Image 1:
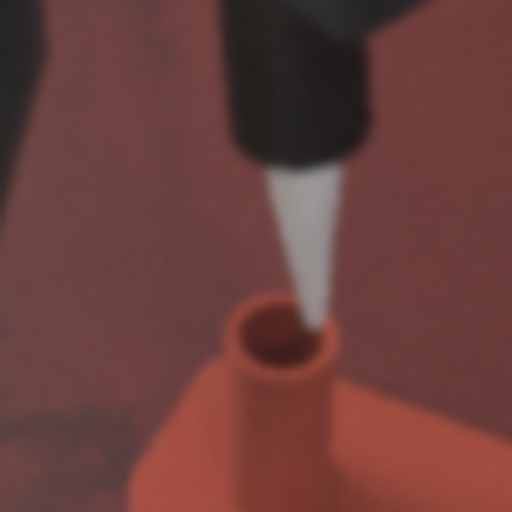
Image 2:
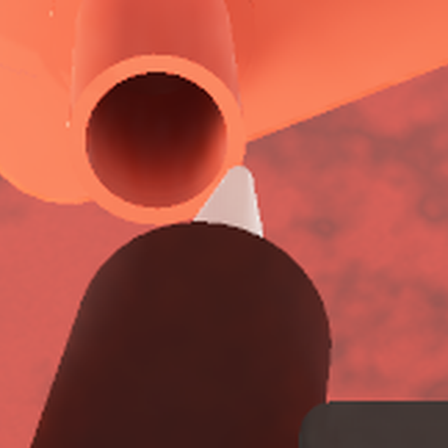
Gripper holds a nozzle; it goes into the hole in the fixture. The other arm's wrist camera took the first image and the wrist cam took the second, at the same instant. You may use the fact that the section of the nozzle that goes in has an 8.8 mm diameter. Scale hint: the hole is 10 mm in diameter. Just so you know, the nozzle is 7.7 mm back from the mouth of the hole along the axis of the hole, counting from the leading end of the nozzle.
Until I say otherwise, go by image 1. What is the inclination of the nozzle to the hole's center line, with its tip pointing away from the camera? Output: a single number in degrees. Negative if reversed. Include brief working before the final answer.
If it were straight, the nozzle would be seen about 39° from end-on
It's seen about 44° from end-on
Its rear end leans 44 - 39 = 5° further from the camera, so its tip points nearer to the camera
Final answer: -5

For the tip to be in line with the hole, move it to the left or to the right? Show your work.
Tip at (315, 322), hole at (281, 335)
Gap along the axis ≈ 7.7 mm
Pushed straight in, it lands at (313, 365)
Its miss has a component of 32.7 px to the right
Scale that way ≈ 9.01 px/mm
Offset = 32.7 / 9.01 = 3.6 mm
Final answer: left

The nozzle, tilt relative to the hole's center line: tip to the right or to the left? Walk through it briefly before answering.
Tip at (315, 322)
30 mm back along its center line: (300, 117)
If it were straight, that would be at (324, 133)
The difference has a component of 24.8 px to the left
At about 10.01 px/mm, that's 24.8 / 10.01 = 2.5 mm
Its rear end leans asin(2.5 / 30) = 5° that way, so its tip points to the right
Final answer: right

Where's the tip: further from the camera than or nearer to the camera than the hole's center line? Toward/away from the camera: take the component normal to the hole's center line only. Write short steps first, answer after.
Image 1: tip at (315, 322), hole at (281, 335)
Image 2: tip at (239, 178), hole at (156, 140)
Let g be the gap along the axis, d the offset away from image 1's camera, and s the offset to the right in image 1
s ≈ 3.6 mm
In image 1 it looks 1.6 mm out along the axis: 0.63 g + 0.78 d - 0.01 s = 1.6
In image 2 it looks 2.7 mm out along the axis: 0.3 g - 0.69 d - 0.66 s = 2.7
Solving: g = 7.6 mm, d = -4.0 mm
Final answer: nearer
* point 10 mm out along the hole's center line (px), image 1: (283, 278)
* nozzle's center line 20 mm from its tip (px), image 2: (215, 284)
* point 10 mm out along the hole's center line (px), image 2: (157, 185)
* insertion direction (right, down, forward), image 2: [0.00, -0.28, 0.96]
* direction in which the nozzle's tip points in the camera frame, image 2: [0.11, -0.29, 0.95]
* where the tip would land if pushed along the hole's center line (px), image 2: (234, 143)

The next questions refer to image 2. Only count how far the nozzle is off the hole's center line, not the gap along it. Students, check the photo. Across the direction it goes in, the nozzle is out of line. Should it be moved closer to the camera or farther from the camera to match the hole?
Closer
